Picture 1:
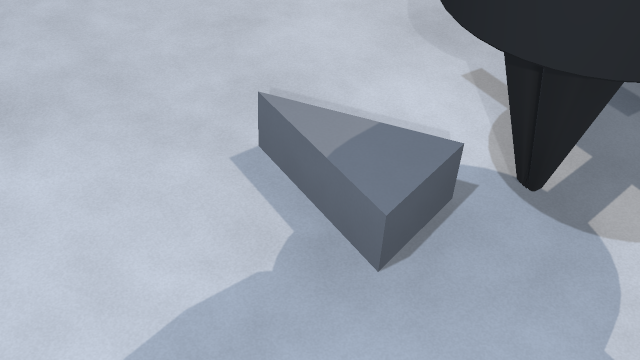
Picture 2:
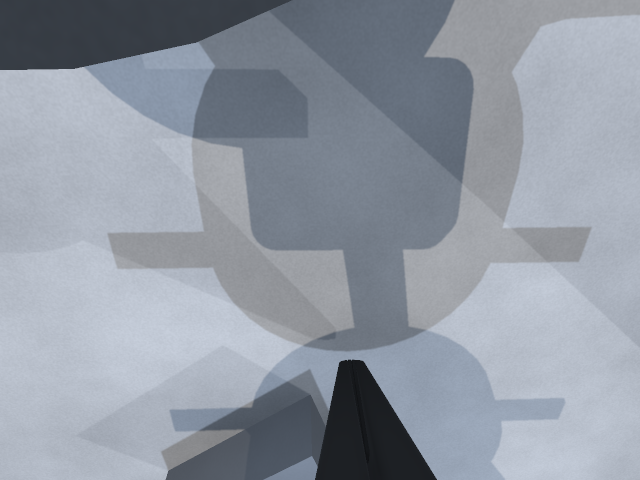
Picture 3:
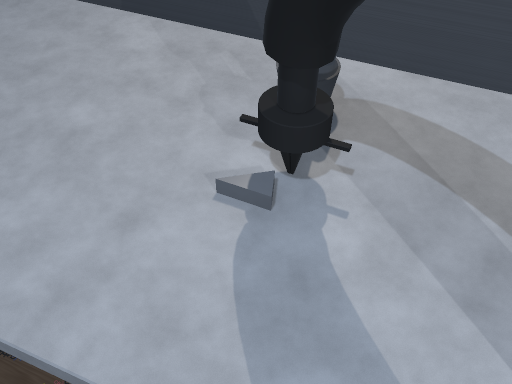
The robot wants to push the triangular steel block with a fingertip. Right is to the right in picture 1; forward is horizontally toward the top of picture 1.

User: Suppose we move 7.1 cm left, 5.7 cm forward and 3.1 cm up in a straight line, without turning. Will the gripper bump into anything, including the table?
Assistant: No.
